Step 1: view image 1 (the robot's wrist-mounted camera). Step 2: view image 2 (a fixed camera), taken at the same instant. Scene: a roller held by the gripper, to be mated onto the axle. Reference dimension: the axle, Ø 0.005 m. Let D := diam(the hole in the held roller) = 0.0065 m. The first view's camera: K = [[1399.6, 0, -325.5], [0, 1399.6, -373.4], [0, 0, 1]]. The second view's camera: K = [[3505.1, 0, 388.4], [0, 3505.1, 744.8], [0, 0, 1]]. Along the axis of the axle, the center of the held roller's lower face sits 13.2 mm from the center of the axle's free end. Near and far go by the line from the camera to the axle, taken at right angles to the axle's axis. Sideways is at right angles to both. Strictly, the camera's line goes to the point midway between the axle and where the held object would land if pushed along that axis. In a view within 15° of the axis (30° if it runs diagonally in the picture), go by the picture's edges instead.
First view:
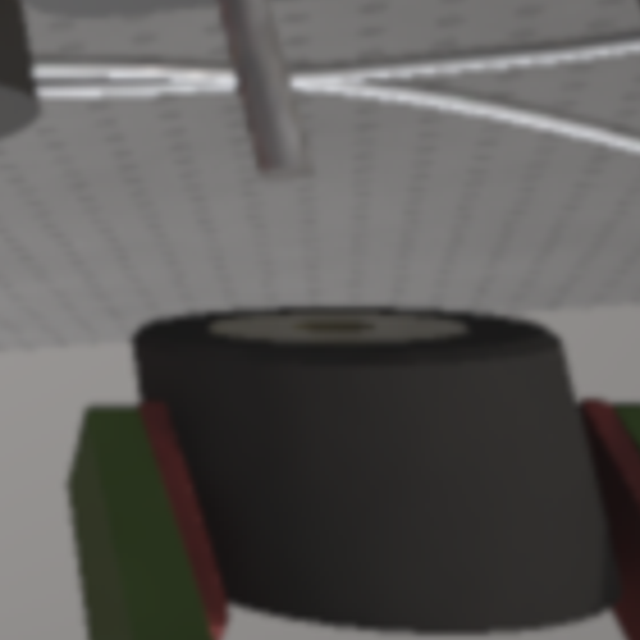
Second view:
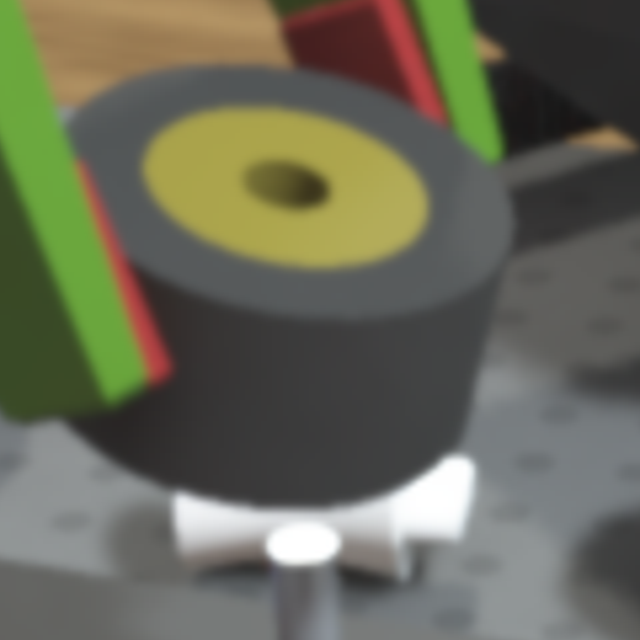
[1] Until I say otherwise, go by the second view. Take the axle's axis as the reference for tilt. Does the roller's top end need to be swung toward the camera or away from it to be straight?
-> The top end needs to be swung away from the camera.
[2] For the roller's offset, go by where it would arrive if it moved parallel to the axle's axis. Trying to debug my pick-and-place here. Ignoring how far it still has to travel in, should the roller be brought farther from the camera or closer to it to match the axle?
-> Closer
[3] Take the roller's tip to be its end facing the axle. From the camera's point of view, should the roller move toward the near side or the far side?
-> Toward the near side.
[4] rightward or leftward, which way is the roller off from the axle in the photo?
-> leftward
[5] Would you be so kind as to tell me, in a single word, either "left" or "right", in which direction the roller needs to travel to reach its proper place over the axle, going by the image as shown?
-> right
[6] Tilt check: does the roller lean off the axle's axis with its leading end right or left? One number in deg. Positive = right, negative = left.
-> -12
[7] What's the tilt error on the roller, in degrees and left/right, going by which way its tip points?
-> 12° left
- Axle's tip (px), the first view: (287, 173)
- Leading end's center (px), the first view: (333, 326)
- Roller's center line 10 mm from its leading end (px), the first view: (359, 462)
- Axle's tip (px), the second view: (303, 544)
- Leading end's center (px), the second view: (249, 383)
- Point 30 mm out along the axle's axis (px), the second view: (279, 180)
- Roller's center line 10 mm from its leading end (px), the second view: (270, 271)
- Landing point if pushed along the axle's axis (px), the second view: (260, 537)
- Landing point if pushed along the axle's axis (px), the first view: (290, 164)
